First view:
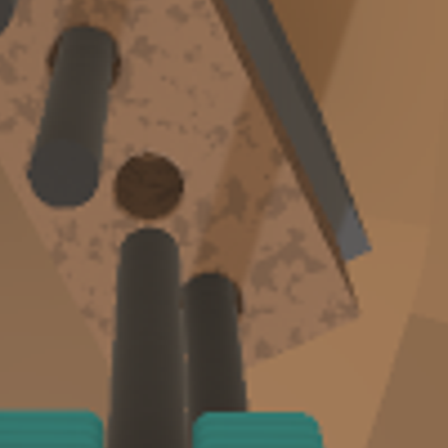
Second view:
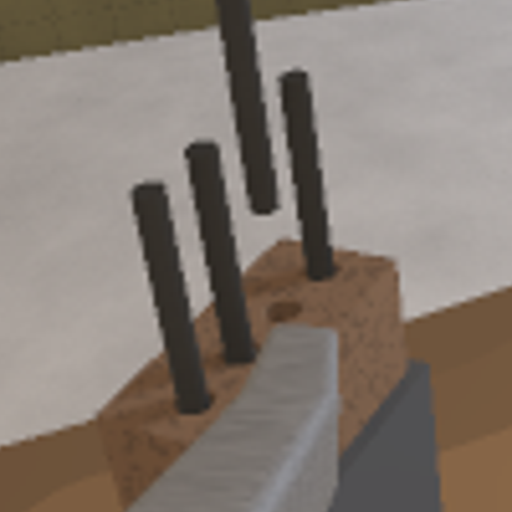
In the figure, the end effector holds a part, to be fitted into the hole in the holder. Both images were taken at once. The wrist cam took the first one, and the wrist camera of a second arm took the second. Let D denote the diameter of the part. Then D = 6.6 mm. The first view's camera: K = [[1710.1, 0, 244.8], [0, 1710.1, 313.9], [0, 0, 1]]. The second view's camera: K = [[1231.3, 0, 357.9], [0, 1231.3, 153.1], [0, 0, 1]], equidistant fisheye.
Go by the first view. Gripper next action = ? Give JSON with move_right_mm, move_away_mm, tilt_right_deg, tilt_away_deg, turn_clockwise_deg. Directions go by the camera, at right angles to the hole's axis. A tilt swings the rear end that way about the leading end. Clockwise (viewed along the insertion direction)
{"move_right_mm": -0.2, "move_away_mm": -0.1, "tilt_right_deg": 0, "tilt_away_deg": 0, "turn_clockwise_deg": 0}
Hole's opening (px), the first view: (148, 187)
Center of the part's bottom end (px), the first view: (149, 256)
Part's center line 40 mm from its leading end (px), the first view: (148, 407)
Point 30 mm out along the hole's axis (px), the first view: (147, 268)
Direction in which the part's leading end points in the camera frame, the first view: [-0.05, -0.35, 0.93]
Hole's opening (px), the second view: (281, 310)
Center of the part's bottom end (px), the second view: (264, 207)
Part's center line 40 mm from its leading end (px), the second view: (236, 27)
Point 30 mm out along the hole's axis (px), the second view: (262, 189)
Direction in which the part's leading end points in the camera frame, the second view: [0.10, 0.89, 0.45]
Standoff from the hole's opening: 25.8 mm
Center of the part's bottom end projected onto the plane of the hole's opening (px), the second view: (281, 309)
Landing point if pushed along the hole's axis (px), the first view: (150, 187)
